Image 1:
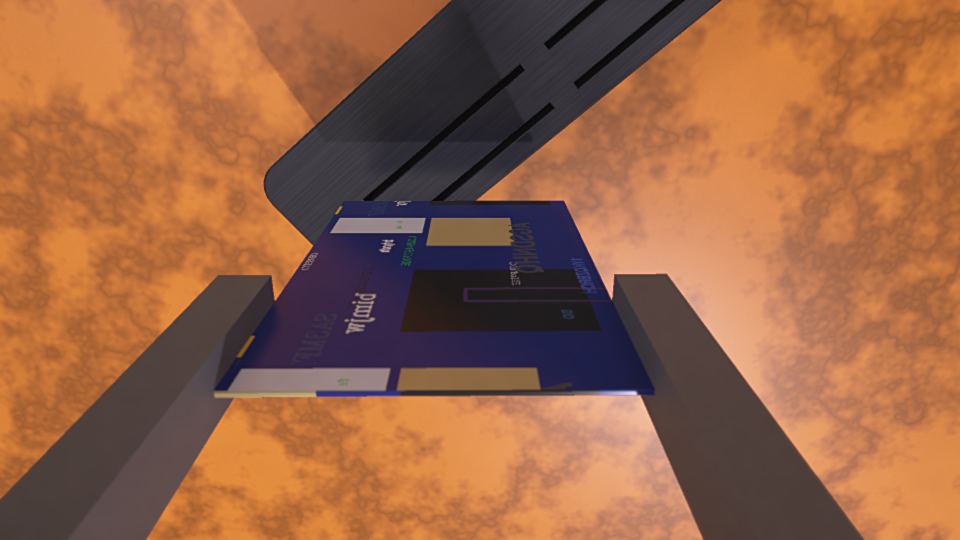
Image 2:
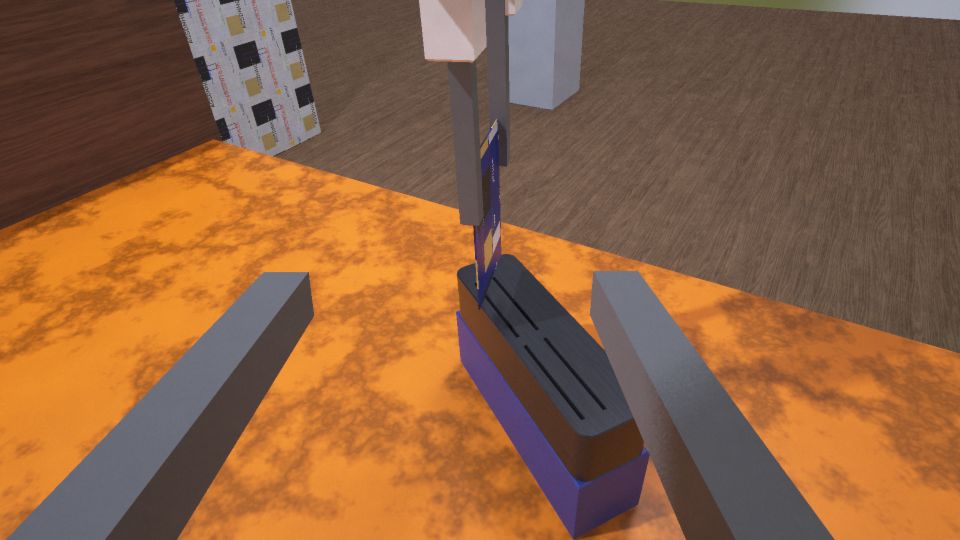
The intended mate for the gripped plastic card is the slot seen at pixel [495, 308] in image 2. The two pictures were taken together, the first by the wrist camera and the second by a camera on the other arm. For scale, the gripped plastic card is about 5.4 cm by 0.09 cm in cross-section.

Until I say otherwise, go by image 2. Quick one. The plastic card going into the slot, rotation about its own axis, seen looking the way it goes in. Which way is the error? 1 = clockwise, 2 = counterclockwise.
1
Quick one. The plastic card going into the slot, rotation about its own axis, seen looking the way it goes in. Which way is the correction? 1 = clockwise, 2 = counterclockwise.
2
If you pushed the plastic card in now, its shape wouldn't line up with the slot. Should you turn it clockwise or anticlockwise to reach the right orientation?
Turn it anticlockwise.
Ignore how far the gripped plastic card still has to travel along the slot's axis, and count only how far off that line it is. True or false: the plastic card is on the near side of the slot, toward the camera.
False
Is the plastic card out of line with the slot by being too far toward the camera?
No
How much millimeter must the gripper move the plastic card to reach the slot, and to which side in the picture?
2 mm to the right
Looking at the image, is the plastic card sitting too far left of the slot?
Yes
